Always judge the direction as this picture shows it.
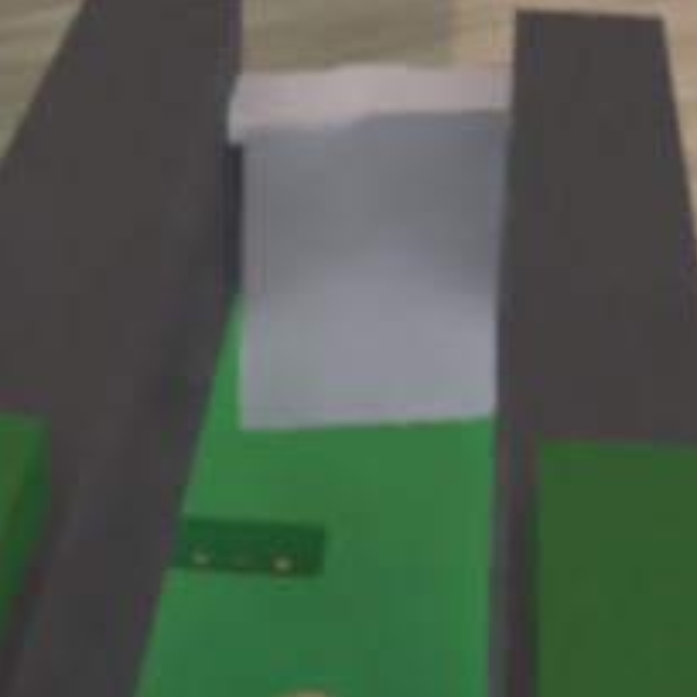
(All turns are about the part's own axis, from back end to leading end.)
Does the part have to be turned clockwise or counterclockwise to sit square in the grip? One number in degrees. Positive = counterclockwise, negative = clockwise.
-9.8
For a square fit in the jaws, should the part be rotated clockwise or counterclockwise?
clockwise
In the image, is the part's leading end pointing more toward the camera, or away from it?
away
